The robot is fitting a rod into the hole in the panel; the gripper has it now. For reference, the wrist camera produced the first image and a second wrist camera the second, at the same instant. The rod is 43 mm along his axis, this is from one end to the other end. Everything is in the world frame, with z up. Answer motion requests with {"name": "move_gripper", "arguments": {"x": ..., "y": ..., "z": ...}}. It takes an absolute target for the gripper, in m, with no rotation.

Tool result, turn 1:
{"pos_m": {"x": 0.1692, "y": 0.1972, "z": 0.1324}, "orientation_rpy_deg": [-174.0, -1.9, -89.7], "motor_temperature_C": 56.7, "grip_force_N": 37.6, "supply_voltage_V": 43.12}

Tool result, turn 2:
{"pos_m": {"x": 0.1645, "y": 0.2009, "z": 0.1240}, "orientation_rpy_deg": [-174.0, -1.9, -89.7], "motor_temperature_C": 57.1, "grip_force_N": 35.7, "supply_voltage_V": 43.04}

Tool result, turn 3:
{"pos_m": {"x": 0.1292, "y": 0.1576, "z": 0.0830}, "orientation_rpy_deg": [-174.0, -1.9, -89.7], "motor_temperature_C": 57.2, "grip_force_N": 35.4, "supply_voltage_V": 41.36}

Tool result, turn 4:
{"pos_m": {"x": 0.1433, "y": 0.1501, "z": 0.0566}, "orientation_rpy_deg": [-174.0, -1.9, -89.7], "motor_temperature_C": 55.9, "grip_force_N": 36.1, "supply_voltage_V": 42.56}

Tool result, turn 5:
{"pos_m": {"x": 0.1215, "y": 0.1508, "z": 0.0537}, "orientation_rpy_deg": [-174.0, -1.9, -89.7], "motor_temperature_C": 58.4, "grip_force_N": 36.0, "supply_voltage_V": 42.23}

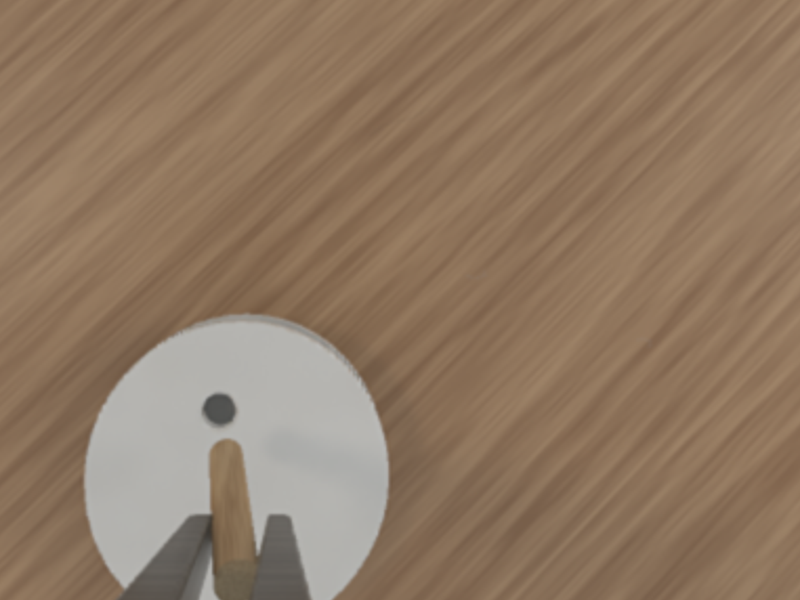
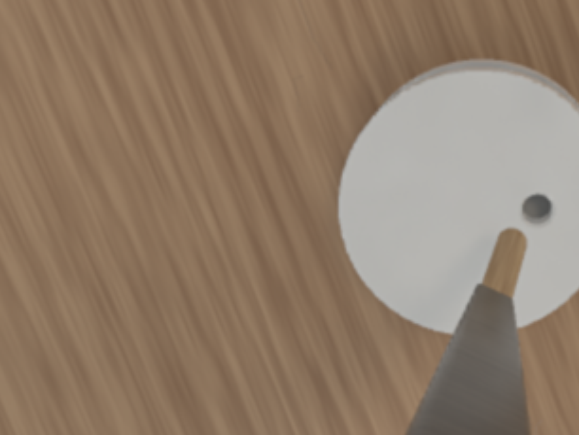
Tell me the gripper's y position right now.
0.1508

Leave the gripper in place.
{"name": "move_gripper", "arguments": {"x": 0.1215, "y": 0.1508, "z": 0.0537}}

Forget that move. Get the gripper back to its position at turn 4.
{"name": "move_gripper", "arguments": {"x": 0.1433, "y": 0.1501, "z": 0.0566}}
